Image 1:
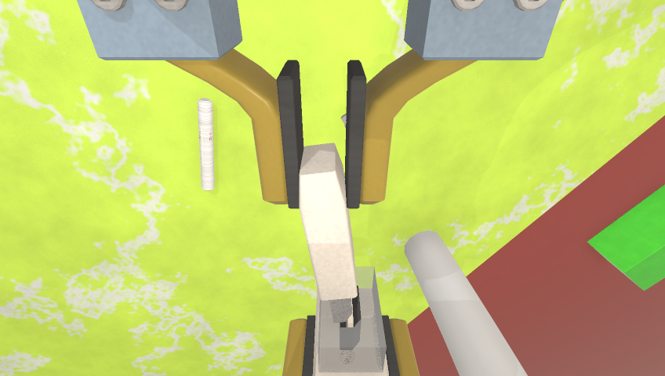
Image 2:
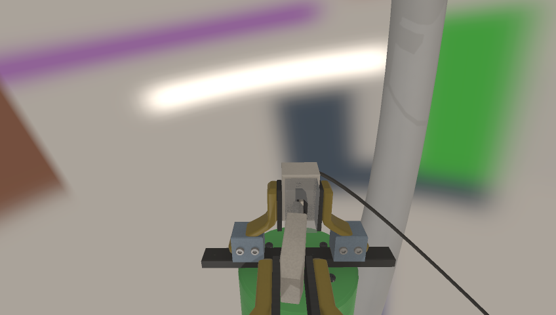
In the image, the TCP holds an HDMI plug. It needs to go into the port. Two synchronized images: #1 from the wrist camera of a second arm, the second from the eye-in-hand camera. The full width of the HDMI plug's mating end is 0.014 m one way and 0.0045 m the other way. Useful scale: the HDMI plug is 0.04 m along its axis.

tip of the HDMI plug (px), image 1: (342, 298)
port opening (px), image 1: (349, 301)
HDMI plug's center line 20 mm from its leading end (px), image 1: (332, 238)
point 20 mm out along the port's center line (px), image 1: (352, 241)
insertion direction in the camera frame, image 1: [0.00, 0.85, 0.52]
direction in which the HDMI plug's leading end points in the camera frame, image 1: [0.13, 0.84, 0.52]
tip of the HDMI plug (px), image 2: (298, 213)
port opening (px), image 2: (301, 212)
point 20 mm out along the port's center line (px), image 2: (305, 244)
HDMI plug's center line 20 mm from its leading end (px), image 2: (294, 246)
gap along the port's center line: 1.1 mm
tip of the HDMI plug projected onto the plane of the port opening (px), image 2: (297, 212)
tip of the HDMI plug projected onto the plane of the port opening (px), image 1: (342, 301)
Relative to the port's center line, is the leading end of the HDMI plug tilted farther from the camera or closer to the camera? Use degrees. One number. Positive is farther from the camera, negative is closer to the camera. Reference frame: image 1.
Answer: 1
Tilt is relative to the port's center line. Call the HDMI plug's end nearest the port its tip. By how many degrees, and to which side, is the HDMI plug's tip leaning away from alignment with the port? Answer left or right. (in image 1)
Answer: 7 degrees, right
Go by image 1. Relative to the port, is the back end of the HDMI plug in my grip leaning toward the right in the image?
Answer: No
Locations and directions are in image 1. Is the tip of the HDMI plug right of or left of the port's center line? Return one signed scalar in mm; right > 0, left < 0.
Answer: -1.8
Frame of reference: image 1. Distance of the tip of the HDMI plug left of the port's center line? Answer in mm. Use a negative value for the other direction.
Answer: 1.8
